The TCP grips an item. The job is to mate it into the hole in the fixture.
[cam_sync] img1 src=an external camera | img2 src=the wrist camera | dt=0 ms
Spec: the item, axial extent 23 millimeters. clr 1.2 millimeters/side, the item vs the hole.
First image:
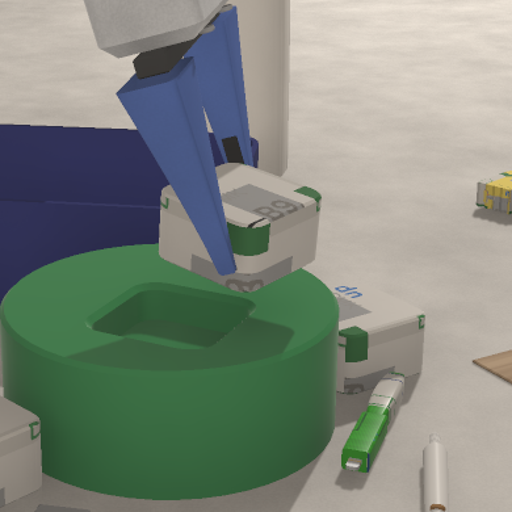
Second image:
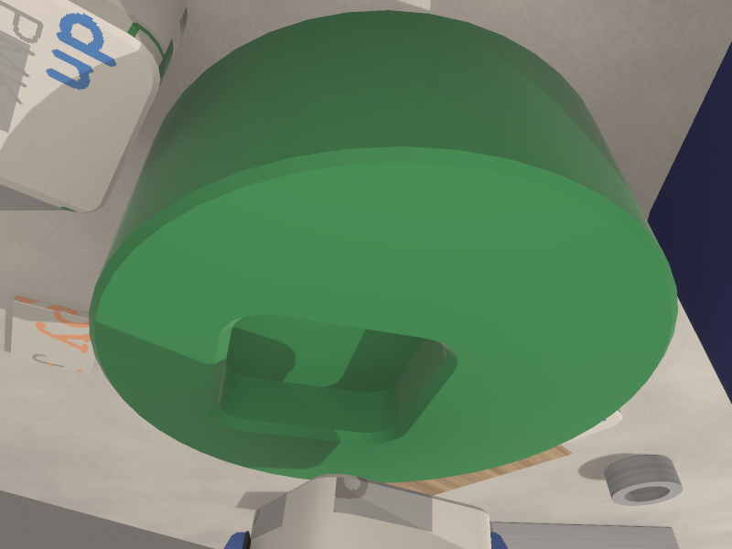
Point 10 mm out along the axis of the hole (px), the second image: [324, 435]
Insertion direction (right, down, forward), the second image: [-0.02, -0.75, 0.66]
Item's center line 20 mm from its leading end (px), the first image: [241, 200]
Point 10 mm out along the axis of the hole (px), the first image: [171, 285]
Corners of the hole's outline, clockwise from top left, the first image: [82, 325], [146, 281], [257, 302], [200, 350]
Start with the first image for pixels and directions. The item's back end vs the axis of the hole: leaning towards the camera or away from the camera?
Towards
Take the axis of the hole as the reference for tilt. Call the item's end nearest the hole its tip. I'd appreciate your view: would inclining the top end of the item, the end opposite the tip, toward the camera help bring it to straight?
No
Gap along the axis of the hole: 18 mm
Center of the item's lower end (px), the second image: [367, 511]
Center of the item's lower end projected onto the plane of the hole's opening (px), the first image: [236, 308]
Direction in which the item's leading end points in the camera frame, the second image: [0.06, -0.79, 0.61]
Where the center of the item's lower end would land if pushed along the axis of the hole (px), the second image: [365, 432]
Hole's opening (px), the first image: [171, 313]
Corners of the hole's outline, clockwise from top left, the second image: [234, 315], [459, 350], [390, 443], [213, 423]
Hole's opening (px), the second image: [325, 390]
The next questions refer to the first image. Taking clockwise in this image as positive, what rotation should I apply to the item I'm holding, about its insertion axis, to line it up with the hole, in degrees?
-14°
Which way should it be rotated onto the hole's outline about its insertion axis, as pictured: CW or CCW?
CCW
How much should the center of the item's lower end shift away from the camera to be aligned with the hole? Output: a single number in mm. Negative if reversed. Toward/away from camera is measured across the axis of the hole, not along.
-5
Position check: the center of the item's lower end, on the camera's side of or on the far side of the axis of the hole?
Far side
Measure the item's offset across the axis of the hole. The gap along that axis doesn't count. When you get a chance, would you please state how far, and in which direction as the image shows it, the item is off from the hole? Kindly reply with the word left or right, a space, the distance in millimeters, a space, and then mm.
right 21 mm
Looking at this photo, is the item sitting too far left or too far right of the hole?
It's sitting too far right.
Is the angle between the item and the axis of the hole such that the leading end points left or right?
Left
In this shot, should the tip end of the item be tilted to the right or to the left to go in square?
It should be tilted to the right.
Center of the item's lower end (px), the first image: [237, 256]
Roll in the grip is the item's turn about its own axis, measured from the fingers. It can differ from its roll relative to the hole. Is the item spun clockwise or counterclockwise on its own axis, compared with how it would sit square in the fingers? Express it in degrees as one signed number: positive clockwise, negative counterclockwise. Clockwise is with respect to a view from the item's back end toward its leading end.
30
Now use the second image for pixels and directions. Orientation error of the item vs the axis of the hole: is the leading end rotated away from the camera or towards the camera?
Towards
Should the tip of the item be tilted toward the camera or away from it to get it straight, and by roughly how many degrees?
Away from the camera, 4°
